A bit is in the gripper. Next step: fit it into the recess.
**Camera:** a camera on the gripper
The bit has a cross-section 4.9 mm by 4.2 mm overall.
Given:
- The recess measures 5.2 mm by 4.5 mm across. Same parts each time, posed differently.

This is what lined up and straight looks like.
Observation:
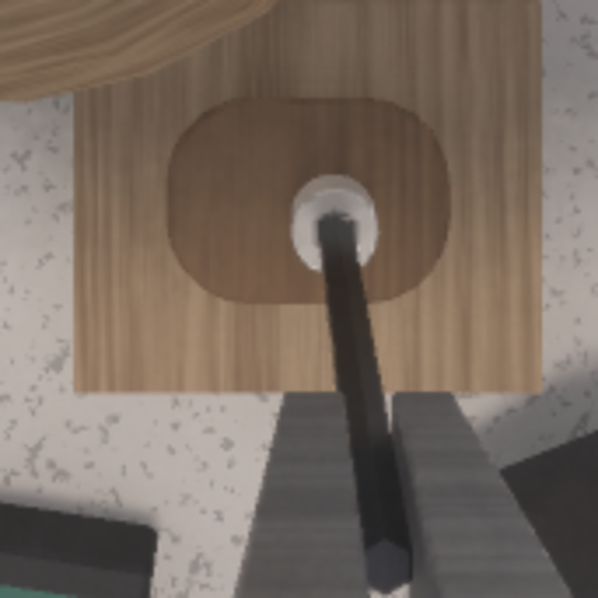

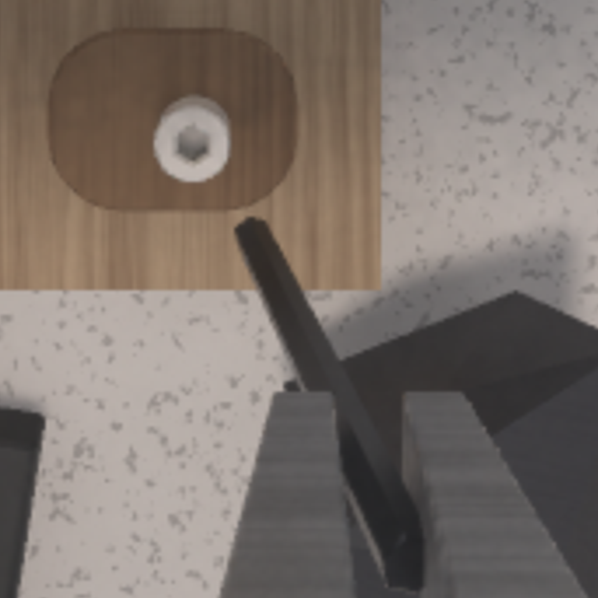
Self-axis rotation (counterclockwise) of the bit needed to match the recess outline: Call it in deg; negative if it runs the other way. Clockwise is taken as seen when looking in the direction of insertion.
-12
